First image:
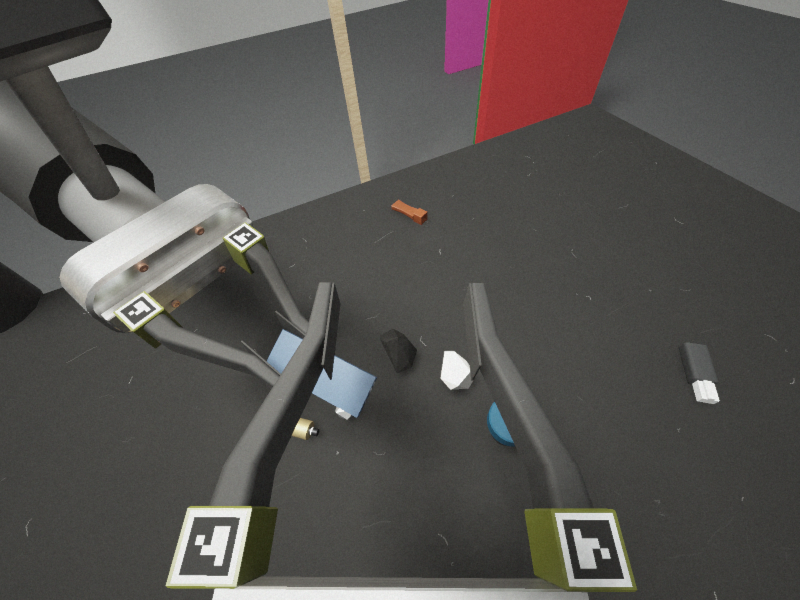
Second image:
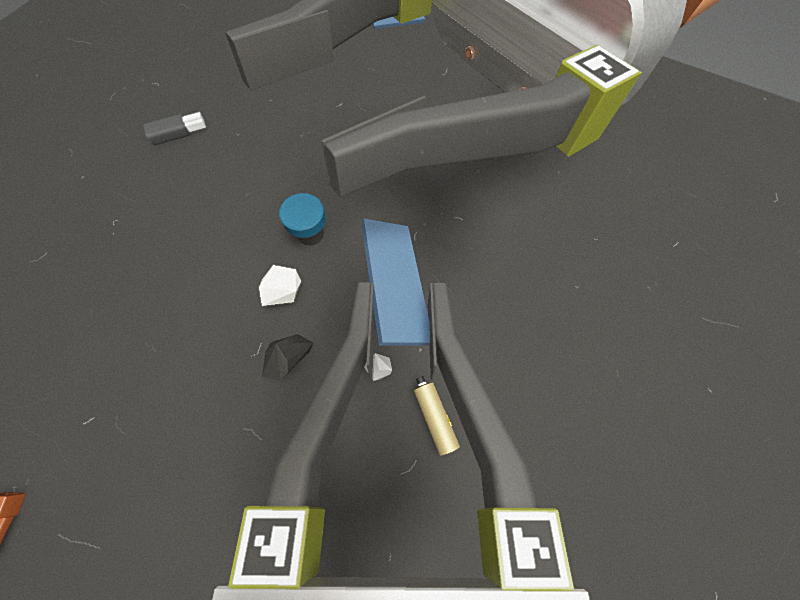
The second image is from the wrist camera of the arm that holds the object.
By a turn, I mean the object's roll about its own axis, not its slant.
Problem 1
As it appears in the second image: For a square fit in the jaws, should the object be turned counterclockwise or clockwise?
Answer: counterclockwise

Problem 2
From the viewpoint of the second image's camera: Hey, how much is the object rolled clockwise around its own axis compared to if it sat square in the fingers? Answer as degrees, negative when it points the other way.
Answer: 25
